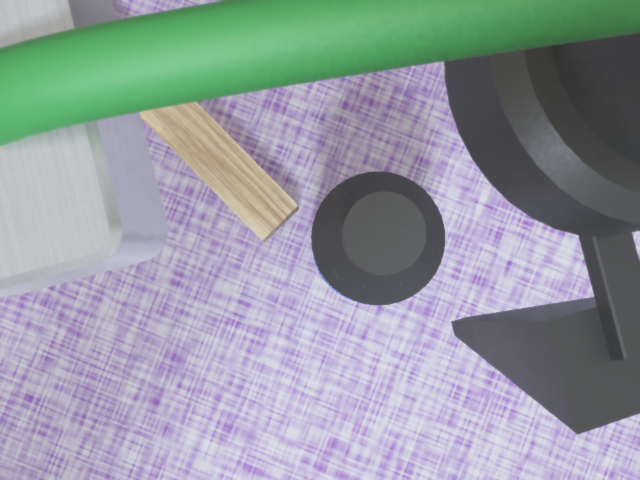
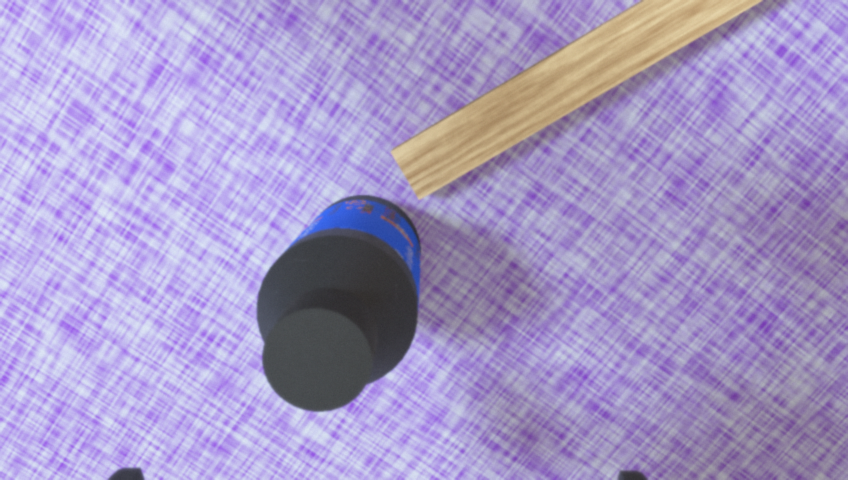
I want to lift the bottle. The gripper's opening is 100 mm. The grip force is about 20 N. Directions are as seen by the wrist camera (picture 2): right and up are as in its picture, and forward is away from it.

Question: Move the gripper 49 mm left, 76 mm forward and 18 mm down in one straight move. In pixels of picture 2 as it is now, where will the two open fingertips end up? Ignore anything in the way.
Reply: (93, 445) and (397, 446)

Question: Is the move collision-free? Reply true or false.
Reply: true
